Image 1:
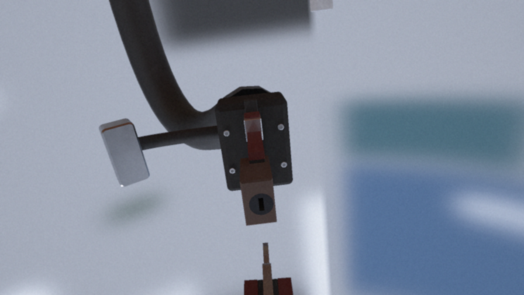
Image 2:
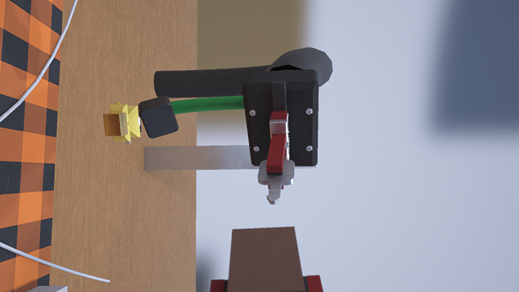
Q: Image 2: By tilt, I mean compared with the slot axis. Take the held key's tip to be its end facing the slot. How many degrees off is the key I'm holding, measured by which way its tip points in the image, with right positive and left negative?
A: -9°
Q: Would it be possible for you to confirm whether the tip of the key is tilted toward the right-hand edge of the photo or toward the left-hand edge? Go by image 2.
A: It is tilted toward the left-hand edge.
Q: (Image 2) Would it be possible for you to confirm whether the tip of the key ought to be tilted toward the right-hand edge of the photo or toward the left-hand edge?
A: It ought to be tilted toward the right-hand edge.
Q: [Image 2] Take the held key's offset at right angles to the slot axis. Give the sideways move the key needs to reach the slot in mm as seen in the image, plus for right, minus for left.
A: -5.2 mm
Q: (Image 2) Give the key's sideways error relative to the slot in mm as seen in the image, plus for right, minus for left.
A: +5.2 mm
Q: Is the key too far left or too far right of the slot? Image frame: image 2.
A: right
